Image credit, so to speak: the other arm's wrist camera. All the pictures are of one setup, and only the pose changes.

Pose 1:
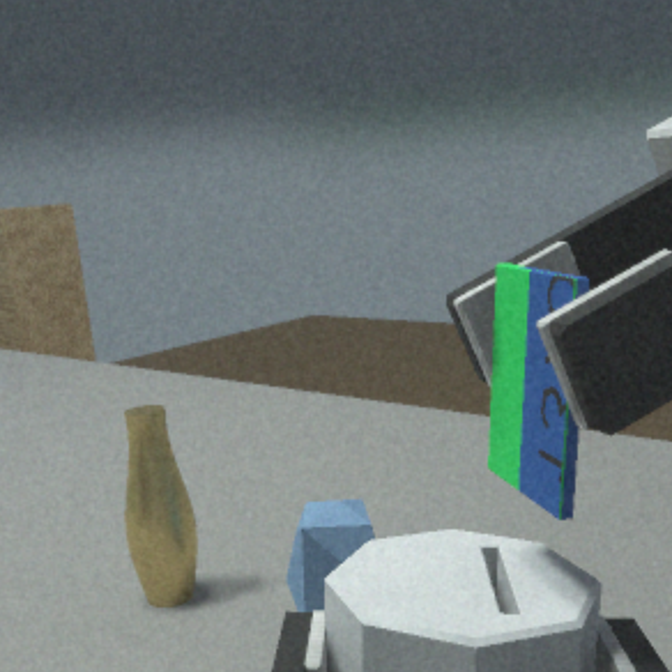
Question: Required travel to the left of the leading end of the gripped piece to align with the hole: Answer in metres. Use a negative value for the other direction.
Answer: 0.003
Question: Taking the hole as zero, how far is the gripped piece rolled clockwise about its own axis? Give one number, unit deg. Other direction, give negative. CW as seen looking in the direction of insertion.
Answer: -16
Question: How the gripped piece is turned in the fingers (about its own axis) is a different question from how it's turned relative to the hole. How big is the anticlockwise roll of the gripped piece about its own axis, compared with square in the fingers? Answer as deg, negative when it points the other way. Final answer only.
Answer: -2

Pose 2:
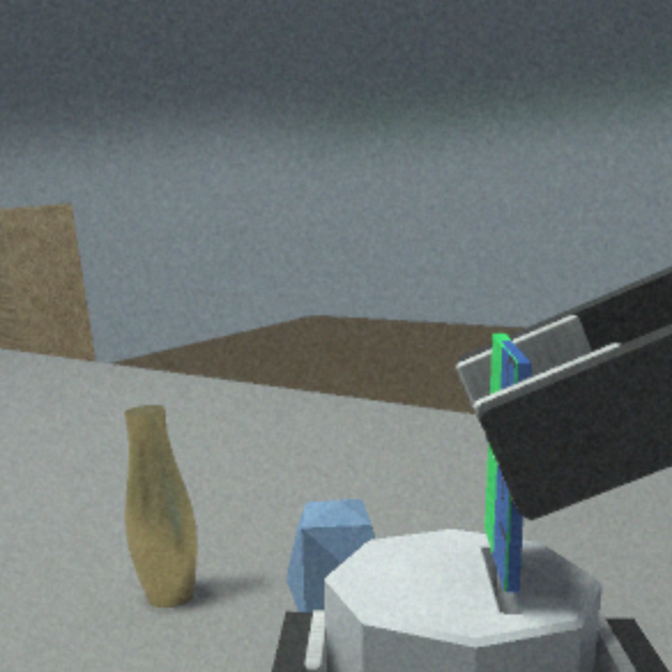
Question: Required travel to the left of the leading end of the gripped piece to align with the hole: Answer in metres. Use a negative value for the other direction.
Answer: 0.000
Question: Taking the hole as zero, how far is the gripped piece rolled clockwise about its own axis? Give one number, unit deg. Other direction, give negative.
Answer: 0
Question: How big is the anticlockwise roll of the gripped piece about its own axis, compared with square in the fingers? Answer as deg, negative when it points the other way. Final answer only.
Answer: 0

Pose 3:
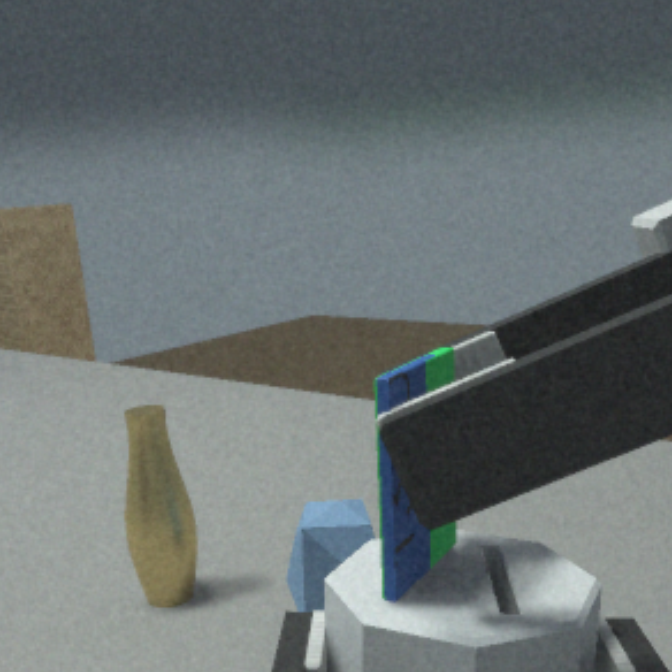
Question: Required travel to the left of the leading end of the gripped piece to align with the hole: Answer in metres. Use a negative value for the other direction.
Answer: -0.012
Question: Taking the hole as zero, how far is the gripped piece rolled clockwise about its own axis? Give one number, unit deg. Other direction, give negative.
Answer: 25
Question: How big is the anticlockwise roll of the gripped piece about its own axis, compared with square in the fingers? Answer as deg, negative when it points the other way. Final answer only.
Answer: -25

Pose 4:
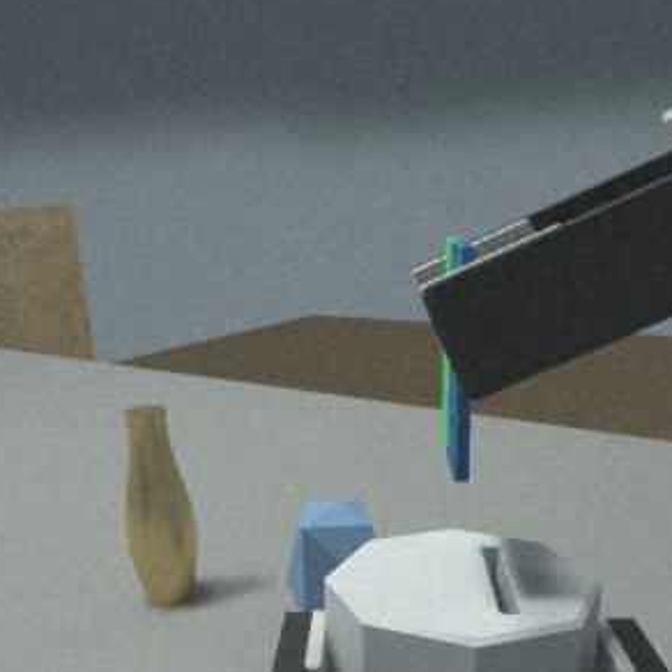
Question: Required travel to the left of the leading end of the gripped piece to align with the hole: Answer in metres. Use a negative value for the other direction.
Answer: -0.007
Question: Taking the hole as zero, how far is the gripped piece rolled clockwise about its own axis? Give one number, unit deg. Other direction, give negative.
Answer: 0
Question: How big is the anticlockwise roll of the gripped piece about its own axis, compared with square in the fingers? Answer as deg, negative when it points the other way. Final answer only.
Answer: 0

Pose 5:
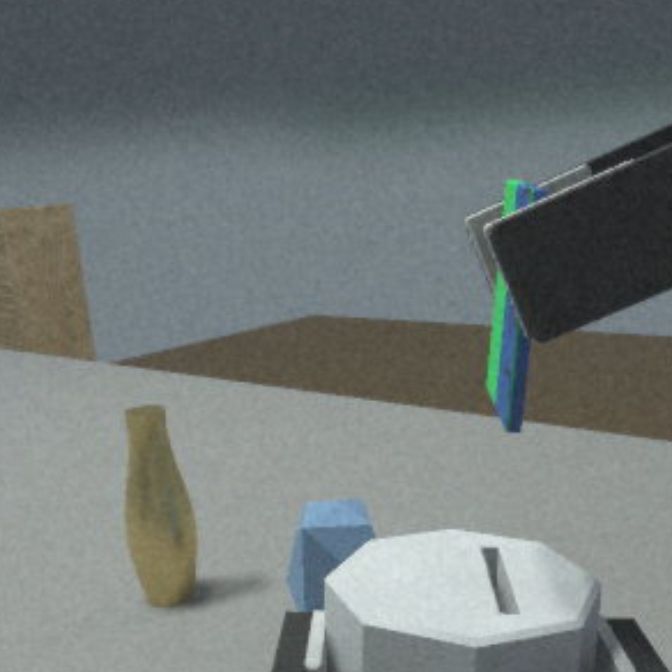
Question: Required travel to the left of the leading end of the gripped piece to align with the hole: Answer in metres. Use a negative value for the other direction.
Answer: -0.001
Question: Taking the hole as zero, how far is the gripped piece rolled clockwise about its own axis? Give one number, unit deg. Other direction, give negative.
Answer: 0
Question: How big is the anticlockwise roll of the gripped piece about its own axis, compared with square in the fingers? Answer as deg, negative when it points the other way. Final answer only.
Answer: 0

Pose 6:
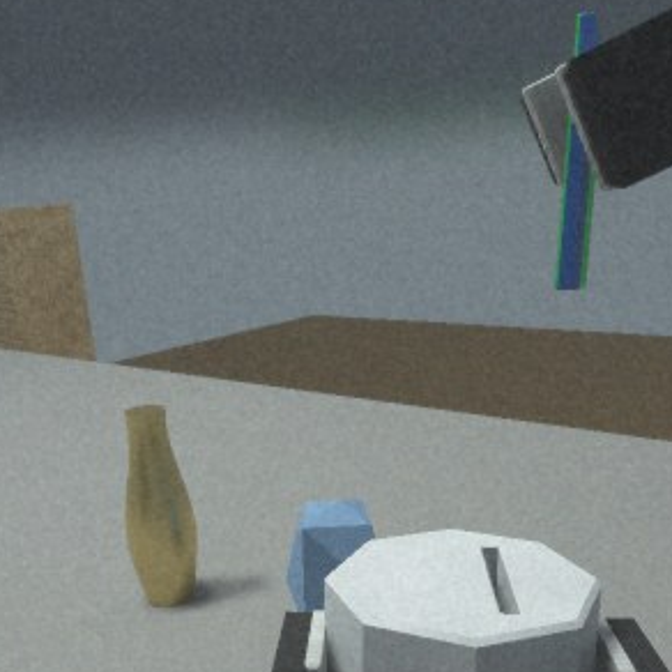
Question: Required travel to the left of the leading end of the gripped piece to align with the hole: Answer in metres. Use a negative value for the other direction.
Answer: 0.008
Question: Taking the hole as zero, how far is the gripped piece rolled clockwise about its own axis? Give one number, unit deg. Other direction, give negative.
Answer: 16
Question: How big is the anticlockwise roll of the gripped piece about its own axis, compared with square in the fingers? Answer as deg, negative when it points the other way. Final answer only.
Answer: -17

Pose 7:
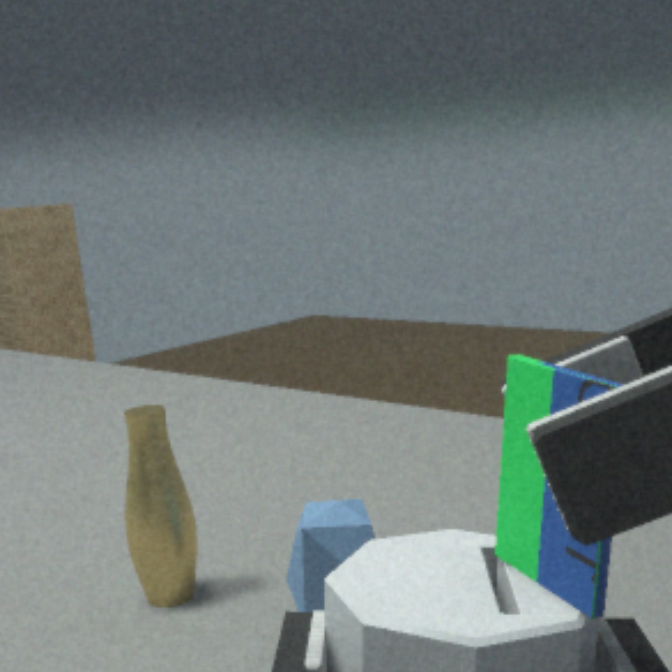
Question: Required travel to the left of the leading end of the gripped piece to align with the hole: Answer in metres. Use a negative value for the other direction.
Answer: 0.007
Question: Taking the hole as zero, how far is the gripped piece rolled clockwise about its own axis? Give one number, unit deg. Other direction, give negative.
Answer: -25
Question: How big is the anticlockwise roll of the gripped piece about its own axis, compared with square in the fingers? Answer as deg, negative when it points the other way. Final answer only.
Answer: 25

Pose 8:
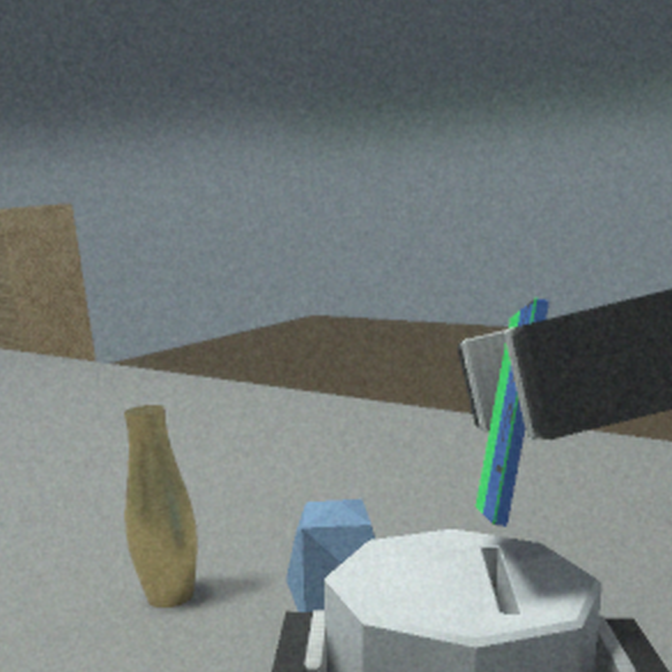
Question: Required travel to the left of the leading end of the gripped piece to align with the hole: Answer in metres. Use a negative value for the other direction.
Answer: -0.002
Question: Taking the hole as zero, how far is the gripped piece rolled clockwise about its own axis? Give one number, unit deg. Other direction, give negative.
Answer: 2
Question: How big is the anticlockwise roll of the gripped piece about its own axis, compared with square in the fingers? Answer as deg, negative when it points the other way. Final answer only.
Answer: -8
